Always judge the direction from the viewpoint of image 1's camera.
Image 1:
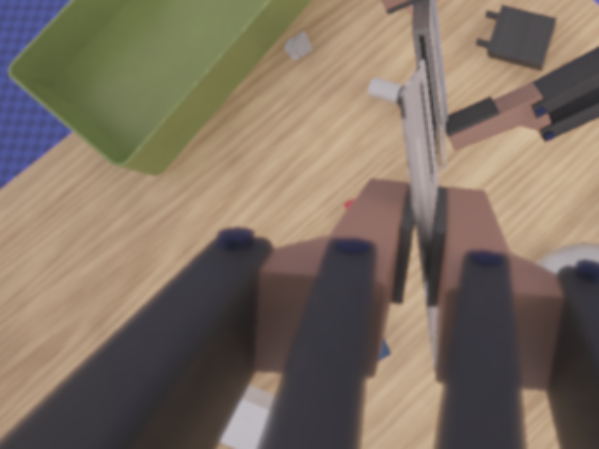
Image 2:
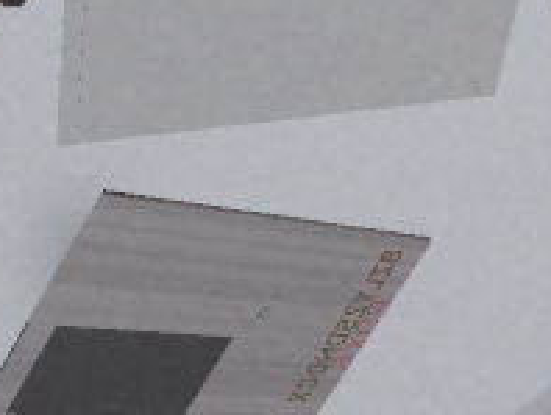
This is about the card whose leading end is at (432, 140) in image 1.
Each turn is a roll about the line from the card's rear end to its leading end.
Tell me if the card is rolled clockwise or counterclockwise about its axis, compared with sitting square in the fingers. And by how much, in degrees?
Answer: Counterclockwise, 13°

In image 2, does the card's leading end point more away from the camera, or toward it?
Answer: Toward
